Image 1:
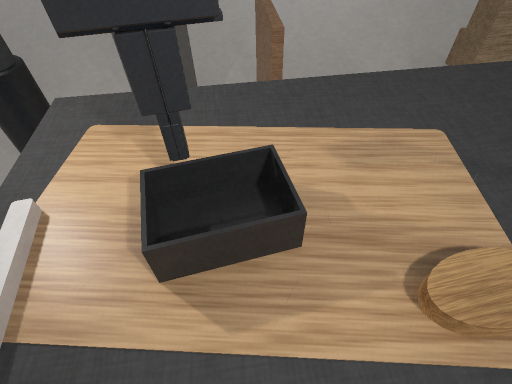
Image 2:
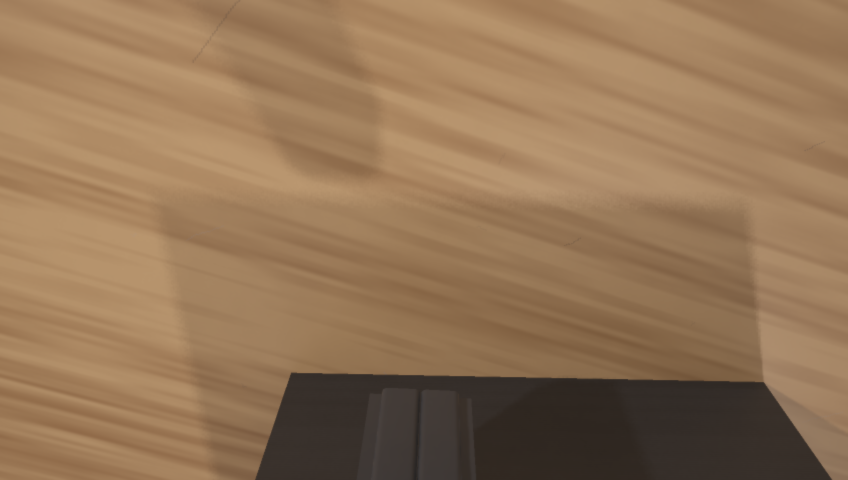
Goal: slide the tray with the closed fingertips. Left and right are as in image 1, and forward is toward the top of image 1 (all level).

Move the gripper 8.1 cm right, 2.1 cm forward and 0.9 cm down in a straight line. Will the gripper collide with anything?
No.
